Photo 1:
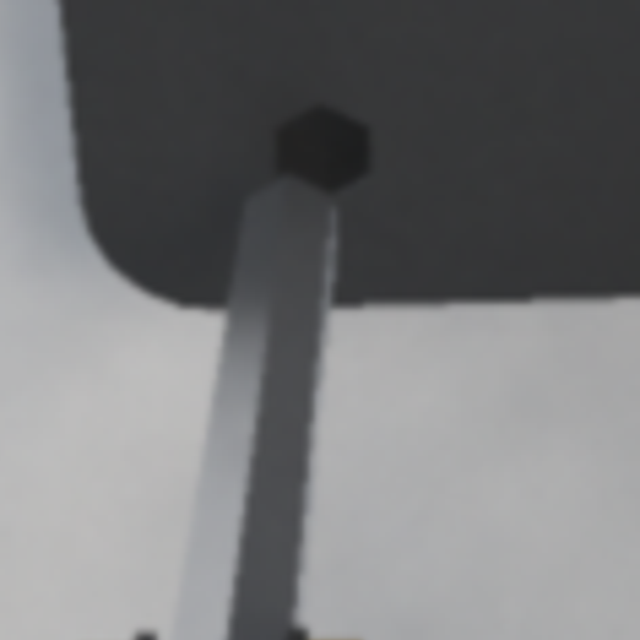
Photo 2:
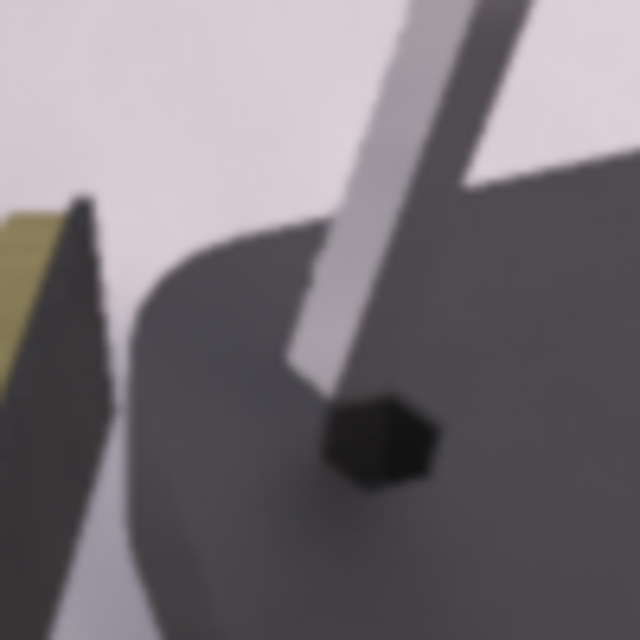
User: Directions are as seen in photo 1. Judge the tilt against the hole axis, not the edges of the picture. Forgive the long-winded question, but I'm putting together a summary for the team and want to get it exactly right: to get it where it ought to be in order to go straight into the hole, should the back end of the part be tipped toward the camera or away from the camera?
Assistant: Away
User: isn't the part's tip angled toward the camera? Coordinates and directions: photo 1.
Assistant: no
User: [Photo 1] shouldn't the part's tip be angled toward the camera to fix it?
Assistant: yes
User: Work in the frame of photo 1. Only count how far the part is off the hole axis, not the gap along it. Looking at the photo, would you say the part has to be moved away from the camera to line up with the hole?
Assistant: No
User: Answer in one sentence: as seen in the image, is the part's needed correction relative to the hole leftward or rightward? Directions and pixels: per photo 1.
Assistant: Its needed correction is rightward.
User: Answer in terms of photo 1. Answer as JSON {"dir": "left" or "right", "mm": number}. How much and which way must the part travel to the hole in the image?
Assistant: {"dir": "right", "mm": 2}
